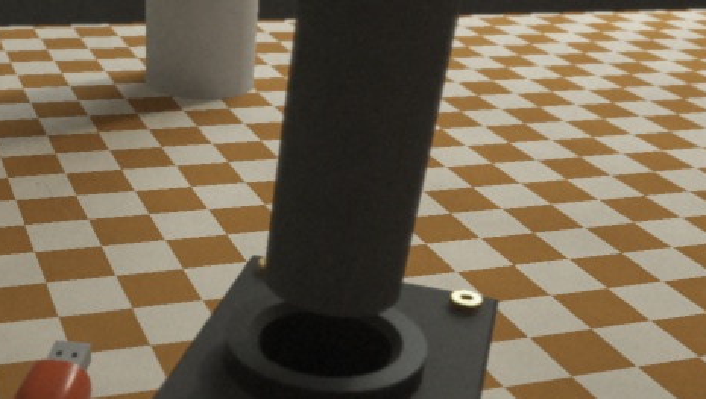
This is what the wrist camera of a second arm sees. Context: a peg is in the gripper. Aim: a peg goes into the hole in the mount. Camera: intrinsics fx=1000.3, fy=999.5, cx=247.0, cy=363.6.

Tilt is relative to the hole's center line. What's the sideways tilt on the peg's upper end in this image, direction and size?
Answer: Right, 3°
